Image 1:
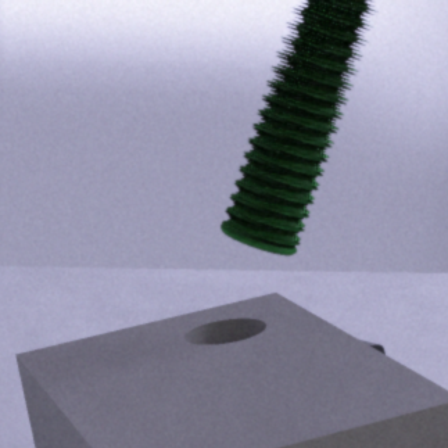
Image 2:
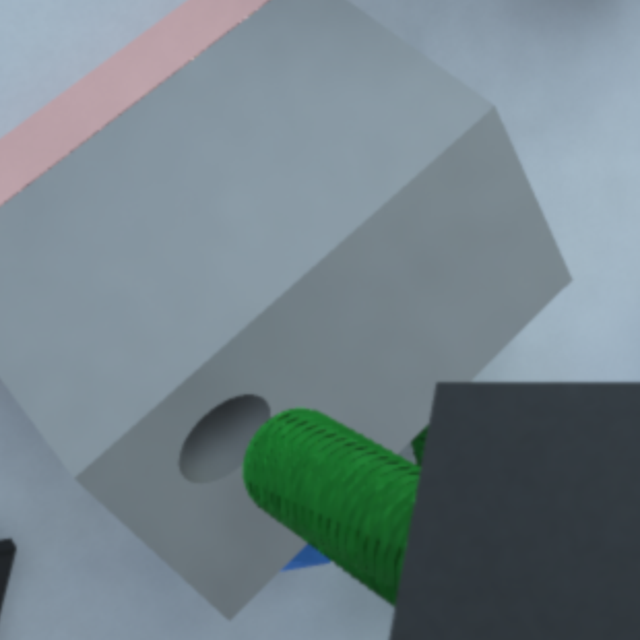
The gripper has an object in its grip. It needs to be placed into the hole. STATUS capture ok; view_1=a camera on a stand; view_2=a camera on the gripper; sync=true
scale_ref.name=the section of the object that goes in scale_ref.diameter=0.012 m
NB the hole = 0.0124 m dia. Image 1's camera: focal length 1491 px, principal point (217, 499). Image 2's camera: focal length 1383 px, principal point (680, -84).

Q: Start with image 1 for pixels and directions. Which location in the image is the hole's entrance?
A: (225, 331)
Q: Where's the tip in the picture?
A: (257, 242)
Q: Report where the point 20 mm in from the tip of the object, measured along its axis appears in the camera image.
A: (302, 105)
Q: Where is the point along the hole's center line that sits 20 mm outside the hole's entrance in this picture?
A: (204, 198)
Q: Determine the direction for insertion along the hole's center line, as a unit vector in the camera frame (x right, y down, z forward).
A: [0.15, 0.91, 0.38]
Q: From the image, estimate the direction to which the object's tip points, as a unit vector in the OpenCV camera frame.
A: [-0.31, 0.89, 0.34]
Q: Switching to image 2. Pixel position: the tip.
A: (289, 458)
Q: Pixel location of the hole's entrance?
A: (226, 438)
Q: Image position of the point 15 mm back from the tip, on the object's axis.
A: (346, 495)
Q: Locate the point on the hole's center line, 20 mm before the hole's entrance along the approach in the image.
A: (316, 543)
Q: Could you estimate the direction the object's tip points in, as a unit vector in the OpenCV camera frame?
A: [-0.63, 0.04, 0.78]
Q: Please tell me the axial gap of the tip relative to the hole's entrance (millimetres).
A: 13 mm
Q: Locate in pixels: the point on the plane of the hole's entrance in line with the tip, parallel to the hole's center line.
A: (231, 394)
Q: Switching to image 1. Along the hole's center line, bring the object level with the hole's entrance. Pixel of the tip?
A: (269, 328)
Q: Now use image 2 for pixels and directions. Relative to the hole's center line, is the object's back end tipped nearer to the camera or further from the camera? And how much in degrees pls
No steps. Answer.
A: nearer, 26 deg
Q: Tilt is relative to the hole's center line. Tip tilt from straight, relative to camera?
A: 26° away from the camera.
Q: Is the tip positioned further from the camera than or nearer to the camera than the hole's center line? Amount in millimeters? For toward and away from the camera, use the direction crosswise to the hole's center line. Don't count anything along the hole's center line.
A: nearer, 6 mm
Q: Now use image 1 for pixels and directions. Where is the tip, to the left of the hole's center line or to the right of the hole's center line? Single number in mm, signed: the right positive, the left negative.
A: 7
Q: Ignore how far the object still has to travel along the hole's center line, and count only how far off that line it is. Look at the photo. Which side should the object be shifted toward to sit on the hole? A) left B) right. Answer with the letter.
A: A
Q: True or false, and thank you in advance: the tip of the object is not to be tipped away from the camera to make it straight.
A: False
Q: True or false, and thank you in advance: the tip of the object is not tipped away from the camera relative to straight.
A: True
